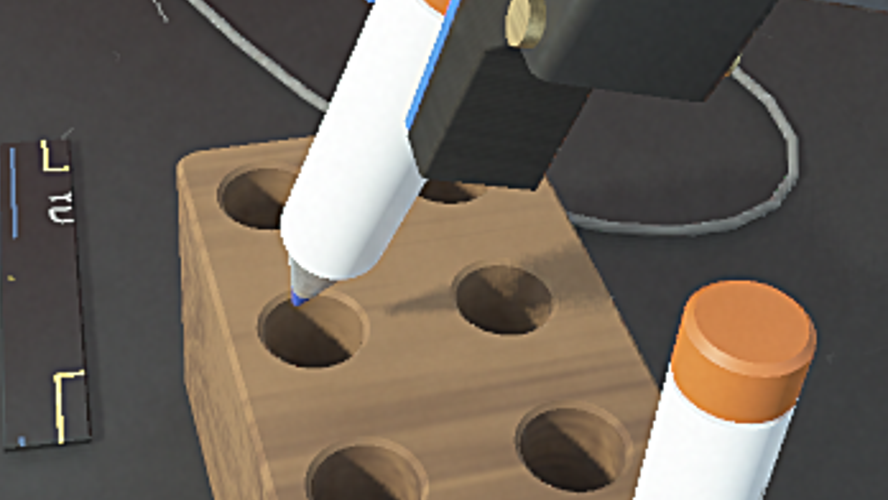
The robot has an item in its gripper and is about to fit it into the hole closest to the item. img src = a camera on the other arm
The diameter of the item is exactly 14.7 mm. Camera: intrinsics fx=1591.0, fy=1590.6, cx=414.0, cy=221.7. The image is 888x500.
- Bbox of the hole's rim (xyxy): [262, 290, 364, 364]
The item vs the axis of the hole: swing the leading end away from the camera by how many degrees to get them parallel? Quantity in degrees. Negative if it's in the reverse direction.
-21
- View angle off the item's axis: 26 deg
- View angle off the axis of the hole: 44 deg
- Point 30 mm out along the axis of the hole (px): [319, 184]
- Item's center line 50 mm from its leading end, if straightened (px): [305, 29]
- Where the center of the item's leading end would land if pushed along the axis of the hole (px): [295, 352]
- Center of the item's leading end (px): [297, 301]
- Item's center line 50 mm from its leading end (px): [378, 144]
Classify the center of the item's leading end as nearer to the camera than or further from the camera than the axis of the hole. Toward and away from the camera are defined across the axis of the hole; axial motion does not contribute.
Nearer
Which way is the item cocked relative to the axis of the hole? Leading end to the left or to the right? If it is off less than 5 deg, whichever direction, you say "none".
Left
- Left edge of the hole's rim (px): [262, 325]
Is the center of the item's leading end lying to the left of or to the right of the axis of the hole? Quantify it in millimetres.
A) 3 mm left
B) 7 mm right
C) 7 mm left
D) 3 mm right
A
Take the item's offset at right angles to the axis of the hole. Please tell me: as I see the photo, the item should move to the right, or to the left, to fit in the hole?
To the right
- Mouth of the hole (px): [313, 326]
